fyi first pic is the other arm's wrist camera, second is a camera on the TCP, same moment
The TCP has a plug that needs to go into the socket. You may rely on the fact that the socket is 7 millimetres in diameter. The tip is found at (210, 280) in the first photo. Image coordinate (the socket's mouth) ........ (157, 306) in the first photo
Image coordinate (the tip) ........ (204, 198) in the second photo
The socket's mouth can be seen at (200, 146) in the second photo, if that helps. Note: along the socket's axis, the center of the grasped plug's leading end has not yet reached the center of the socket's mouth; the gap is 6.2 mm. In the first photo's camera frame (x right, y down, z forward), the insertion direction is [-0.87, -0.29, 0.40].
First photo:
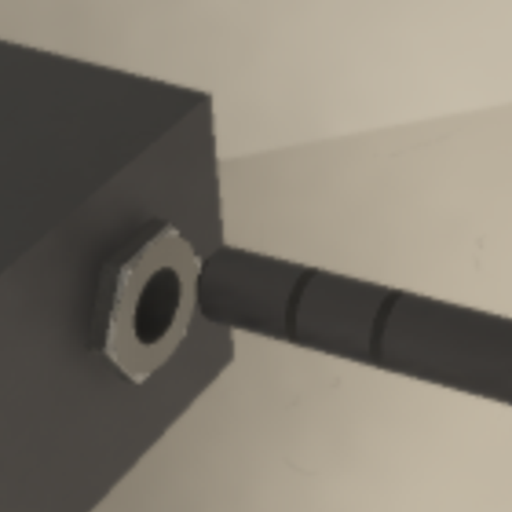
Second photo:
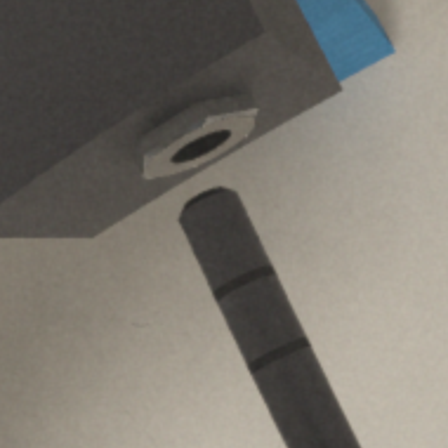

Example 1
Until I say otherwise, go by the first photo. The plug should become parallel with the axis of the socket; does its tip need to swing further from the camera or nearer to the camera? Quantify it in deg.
nearer, 2 degrees

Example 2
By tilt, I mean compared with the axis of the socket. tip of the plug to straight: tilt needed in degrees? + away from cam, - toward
-2°

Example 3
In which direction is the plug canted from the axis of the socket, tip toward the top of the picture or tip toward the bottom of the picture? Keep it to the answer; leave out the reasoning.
down

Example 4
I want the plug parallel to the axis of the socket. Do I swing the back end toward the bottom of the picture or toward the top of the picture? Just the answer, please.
down

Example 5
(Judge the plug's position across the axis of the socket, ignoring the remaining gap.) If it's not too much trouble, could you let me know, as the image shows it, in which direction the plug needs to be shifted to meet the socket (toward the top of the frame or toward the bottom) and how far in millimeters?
Toward the bottom of the frame, 3.4 mm

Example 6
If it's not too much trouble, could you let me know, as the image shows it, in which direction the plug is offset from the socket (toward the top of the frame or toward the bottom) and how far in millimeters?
Toward the top of the frame, 3.4 mm

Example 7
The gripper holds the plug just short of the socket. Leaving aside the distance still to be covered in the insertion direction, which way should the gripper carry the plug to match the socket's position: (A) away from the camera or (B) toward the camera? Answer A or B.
A
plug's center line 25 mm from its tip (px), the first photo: (489, 355)
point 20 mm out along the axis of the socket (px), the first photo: (363, 375)
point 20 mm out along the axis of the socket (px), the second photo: (285, 319)
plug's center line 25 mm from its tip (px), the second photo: (316, 432)
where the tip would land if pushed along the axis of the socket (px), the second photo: (178, 143)
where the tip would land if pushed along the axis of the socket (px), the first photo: (148, 260)

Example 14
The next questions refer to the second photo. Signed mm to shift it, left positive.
-1.9 mm
